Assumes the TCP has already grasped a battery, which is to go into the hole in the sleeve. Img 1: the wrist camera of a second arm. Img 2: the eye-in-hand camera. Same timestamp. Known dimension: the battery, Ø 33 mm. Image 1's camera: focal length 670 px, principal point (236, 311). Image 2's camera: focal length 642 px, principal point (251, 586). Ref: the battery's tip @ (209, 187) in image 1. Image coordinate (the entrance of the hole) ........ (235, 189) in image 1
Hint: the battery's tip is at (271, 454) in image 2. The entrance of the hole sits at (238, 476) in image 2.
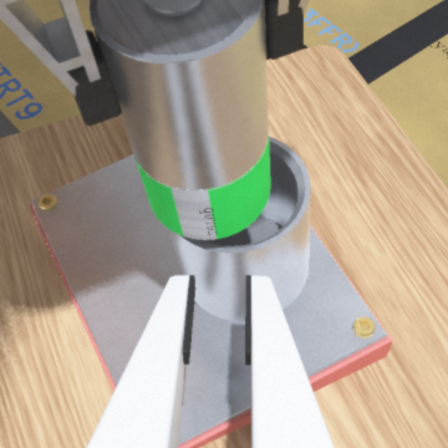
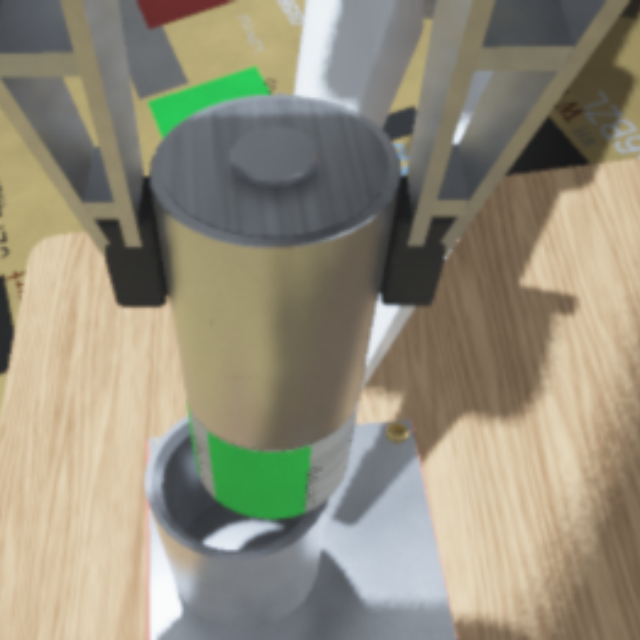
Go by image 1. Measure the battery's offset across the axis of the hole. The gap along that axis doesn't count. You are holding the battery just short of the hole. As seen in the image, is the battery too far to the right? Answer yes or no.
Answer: No
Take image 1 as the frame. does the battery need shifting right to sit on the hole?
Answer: yes
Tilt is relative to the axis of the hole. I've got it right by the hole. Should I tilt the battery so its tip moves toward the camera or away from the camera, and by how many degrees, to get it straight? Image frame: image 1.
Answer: Tip toward the camera, 2.3°
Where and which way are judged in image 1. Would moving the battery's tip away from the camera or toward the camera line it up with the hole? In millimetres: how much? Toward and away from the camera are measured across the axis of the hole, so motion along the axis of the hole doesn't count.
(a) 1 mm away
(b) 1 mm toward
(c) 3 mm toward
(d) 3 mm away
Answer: d
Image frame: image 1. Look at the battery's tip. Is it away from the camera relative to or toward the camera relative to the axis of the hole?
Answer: toward
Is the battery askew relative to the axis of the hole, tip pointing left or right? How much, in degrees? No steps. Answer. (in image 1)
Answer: left, 0.6°
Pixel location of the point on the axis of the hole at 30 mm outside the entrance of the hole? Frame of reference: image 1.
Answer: (224, 112)
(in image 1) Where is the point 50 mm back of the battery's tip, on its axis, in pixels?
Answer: (183, 41)
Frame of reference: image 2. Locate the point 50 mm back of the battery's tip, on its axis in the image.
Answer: (273, 240)
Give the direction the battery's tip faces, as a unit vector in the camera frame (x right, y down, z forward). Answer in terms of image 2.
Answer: [0.02, 0.44, 0.90]
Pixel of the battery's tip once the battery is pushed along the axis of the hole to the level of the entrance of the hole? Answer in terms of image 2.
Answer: (271, 471)
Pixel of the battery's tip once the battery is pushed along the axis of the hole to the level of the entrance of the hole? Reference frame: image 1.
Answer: (211, 202)
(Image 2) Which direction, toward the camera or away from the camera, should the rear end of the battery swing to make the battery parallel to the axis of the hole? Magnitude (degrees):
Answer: toward, 2.3°
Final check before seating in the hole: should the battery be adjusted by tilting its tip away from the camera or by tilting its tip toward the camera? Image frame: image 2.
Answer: It should be adjusted by tilting its tip 2.3° away from the camera.
